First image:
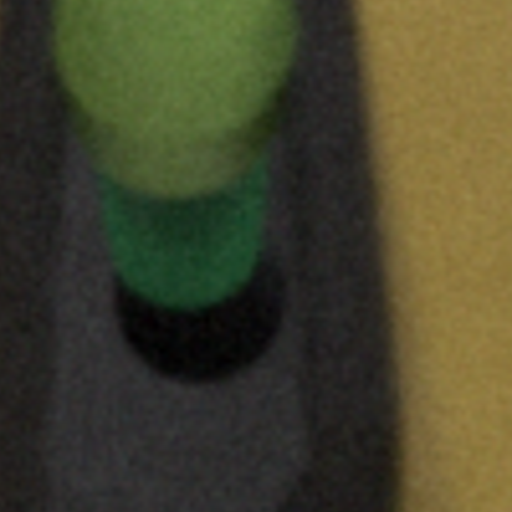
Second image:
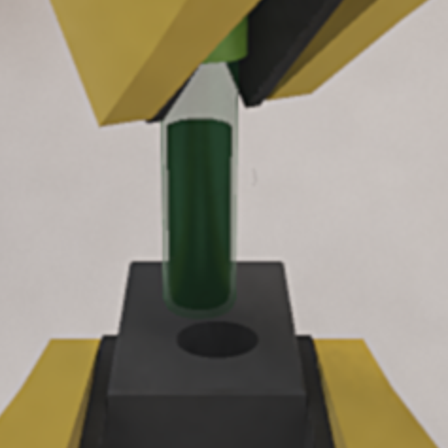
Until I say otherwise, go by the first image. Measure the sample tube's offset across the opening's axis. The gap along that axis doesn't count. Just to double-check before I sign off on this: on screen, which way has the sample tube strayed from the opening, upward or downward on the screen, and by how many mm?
Upward, 2 mm
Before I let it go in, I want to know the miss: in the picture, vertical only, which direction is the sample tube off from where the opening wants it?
Up
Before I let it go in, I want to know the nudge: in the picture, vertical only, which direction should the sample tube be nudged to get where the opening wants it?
Down
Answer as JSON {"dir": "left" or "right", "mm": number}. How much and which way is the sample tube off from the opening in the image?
{"dir": "left", "mm": 1}
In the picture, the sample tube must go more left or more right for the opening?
More right
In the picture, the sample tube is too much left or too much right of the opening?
Too much left
